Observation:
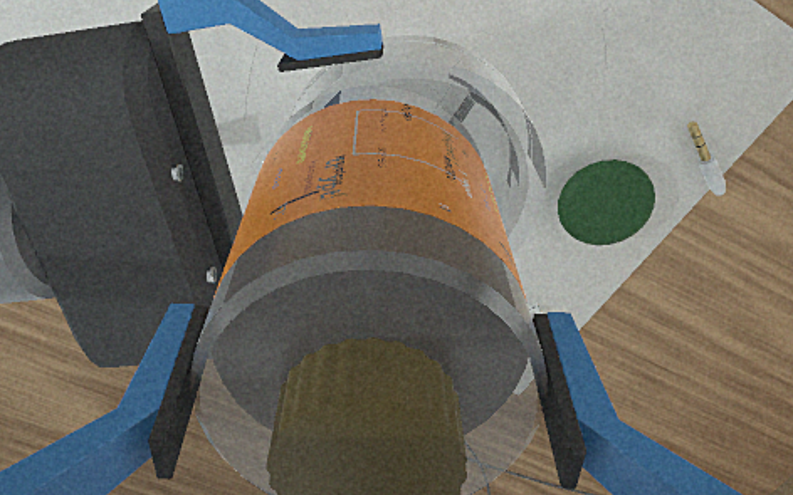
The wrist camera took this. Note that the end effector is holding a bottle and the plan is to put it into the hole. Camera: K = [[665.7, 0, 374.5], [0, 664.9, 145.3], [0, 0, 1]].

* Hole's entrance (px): (410, 189)
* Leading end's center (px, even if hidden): (373, 188)
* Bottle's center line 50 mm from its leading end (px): (370, 313)
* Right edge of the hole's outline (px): (520, 182)
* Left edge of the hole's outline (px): (301, 196)
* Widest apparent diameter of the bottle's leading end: 207 px
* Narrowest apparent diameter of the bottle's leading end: 181 px
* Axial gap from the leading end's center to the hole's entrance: 8.9 mm
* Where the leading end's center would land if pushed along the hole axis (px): (373, 172)
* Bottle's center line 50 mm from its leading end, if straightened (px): (375, 314)

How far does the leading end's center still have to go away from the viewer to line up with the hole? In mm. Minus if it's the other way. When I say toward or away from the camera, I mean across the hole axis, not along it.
6.0

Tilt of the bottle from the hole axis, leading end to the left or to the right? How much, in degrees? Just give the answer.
Right, 1°

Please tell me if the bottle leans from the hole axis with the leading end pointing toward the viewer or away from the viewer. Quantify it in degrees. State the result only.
0°
